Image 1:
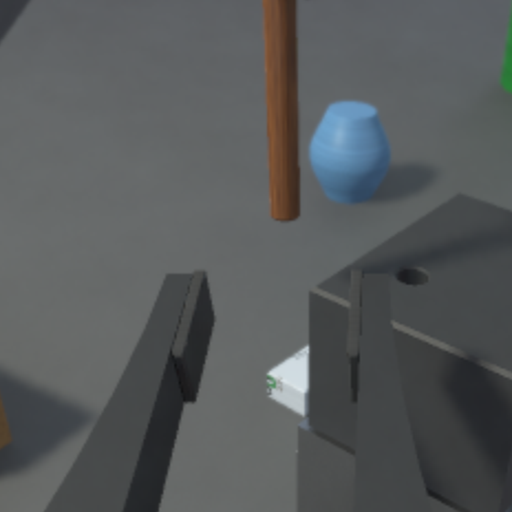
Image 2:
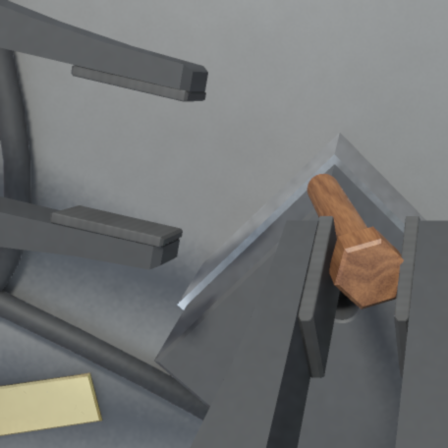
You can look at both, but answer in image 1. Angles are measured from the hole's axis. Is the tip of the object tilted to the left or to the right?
The tip is tilted to the right.
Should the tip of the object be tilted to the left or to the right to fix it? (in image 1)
The tip should be tilted to the left.
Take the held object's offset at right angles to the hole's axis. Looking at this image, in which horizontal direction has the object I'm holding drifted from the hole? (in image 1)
To the left.
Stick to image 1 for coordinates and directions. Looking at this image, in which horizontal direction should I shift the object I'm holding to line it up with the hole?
To the right.
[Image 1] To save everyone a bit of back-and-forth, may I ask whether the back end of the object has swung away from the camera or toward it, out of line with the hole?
Away
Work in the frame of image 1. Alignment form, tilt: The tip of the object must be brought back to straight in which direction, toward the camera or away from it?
The tip must be brought back 8.8° away from the camera.
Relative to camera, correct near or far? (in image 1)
Far
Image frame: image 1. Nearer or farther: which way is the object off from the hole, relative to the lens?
Nearer
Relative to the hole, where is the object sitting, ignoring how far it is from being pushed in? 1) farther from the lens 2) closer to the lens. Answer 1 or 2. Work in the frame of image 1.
2
